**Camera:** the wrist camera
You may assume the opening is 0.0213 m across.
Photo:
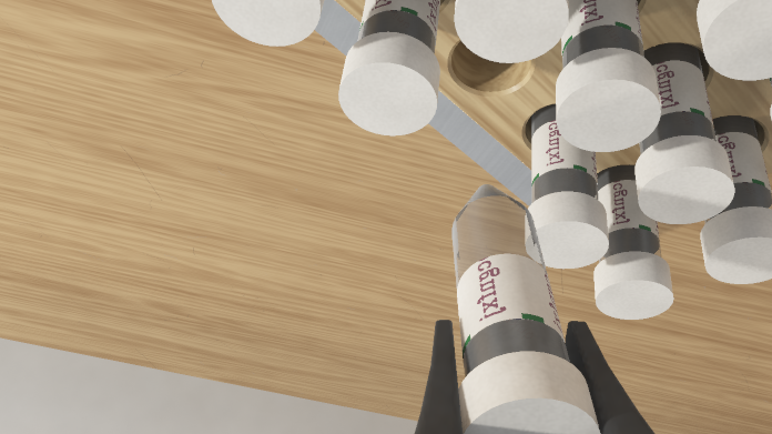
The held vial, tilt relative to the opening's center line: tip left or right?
Left
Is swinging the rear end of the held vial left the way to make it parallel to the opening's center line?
Yes
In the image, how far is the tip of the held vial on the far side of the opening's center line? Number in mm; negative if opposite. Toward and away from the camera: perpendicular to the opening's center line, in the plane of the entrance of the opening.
-1.7
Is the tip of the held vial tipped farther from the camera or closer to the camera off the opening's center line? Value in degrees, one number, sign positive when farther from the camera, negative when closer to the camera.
19
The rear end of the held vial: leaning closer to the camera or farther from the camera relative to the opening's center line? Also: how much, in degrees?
Closer, 19 degrees
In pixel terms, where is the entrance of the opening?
[490, 64]
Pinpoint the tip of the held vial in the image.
[486, 192]
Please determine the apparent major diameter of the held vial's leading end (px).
19 px
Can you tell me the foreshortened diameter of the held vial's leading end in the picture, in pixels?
16 px
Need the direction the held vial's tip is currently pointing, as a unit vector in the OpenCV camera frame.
[0.01, -0.57, 0.82]
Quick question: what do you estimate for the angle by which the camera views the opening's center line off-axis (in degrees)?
41 degrees
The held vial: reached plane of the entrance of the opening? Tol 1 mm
No
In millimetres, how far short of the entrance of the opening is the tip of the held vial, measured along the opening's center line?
45.7 mm
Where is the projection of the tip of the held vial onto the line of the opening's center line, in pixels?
[485, 197]
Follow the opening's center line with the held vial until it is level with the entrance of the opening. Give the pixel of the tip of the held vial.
[492, 59]
